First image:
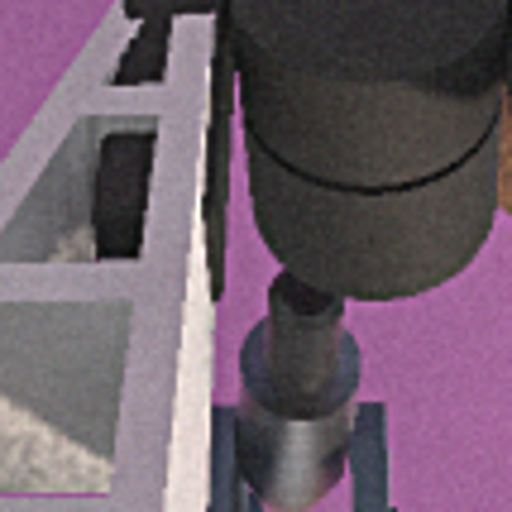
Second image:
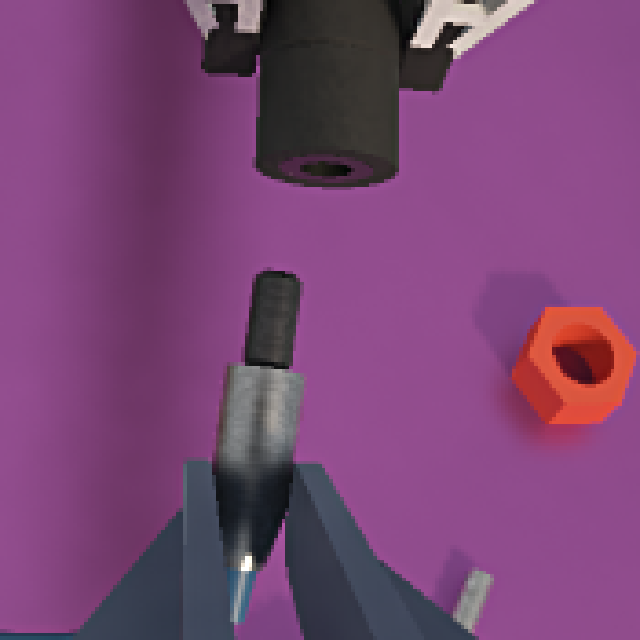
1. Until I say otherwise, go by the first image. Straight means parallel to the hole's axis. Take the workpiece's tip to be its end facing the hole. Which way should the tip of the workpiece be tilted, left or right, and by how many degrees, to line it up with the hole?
Left, 5 degrees

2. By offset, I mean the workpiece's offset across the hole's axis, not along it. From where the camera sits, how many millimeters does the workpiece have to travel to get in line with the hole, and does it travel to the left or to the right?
4.8 mm, to the right

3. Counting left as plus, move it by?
-4.8 mm

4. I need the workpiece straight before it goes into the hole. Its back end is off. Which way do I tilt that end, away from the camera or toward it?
Toward the camera.
